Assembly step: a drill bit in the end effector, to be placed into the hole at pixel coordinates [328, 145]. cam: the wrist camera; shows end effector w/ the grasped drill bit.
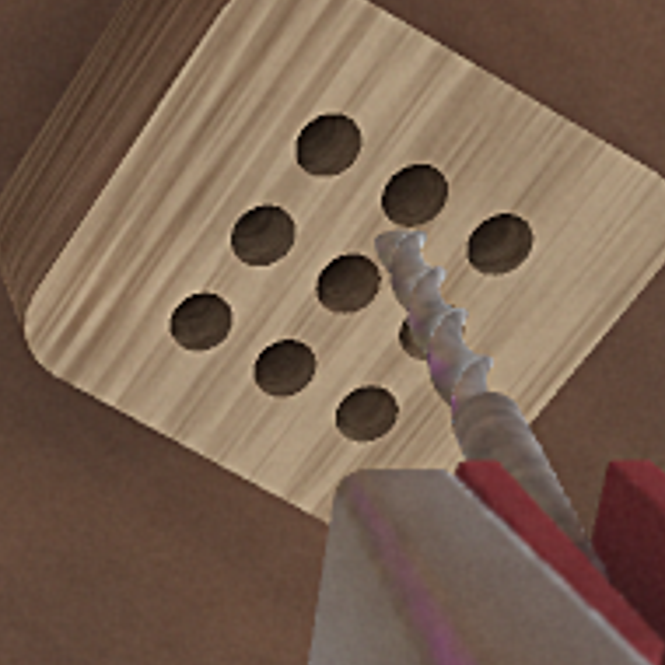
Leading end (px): [399, 240]
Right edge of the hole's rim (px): [361, 146]
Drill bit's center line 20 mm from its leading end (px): [445, 334]
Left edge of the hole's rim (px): [295, 145]
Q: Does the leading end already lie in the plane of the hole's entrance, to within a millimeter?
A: No
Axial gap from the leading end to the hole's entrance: 14.7 mm
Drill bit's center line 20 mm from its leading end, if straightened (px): [503, 336]
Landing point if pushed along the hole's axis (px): [340, 185]
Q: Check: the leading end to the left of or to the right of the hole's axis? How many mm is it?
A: 1.4 mm right
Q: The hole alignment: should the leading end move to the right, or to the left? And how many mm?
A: 1.4 mm left
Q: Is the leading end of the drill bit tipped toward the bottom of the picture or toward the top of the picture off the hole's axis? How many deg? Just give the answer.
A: 0°
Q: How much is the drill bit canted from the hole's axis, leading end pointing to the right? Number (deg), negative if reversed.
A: 9
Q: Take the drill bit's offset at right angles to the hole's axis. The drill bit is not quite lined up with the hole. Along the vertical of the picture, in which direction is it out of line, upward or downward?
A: Downward
